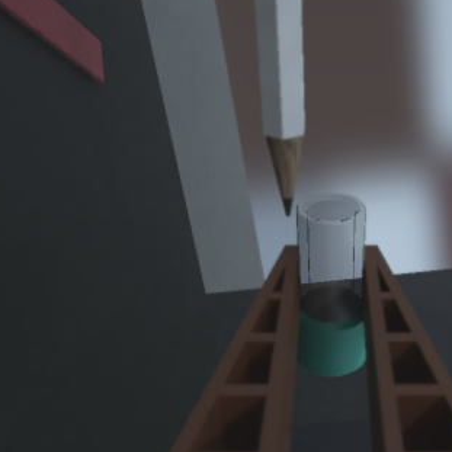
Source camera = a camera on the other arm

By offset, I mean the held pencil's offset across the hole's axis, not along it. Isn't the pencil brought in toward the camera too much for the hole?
Yes
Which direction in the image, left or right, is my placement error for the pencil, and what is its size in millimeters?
Left, 9.8 mm
